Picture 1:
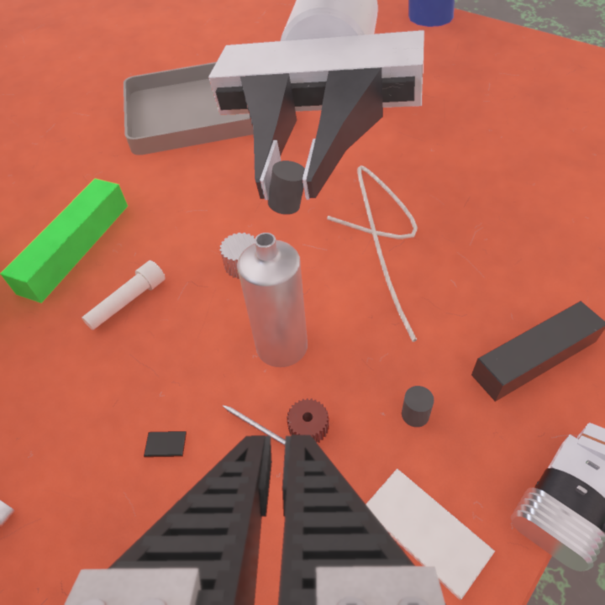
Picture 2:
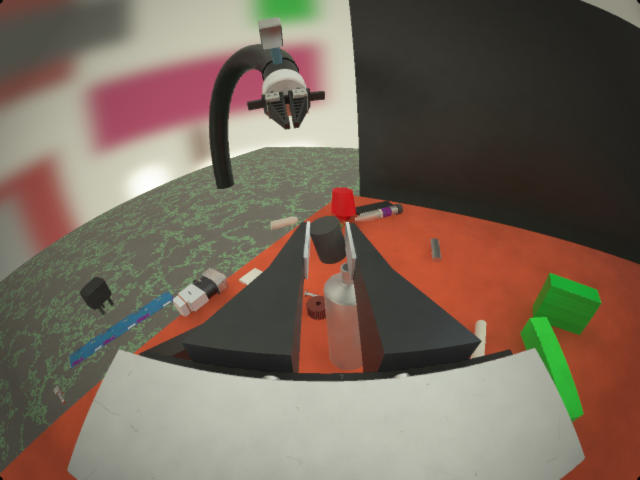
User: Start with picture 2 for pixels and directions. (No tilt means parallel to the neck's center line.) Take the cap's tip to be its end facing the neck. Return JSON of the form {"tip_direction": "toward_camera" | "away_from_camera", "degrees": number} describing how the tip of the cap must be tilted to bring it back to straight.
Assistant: {"tip_direction": "toward_camera", "degrees": 6}
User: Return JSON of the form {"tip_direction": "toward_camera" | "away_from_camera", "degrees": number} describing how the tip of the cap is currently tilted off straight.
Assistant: {"tip_direction": "away_from_camera", "degrees": 6}
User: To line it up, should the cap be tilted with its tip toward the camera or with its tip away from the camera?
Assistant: Tilt it 6° with its tip toward the camera.
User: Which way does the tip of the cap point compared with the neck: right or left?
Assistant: Right
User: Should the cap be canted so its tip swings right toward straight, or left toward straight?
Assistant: Left
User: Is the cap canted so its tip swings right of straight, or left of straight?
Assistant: Right
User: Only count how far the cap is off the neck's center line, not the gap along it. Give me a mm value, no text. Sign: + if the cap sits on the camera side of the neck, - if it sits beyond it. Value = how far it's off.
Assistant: 10.3
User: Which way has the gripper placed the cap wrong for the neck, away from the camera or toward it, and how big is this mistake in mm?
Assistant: Toward the camera, 10.3 mm.
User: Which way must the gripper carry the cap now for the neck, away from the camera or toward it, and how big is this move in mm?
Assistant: Away from the camera, 10.3 mm.
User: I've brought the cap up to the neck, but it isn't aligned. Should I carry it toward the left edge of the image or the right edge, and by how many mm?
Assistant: The right edge, 9.8 mm
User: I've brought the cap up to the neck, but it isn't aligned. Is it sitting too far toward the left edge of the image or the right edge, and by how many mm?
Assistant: The left edge, 9.8 mm
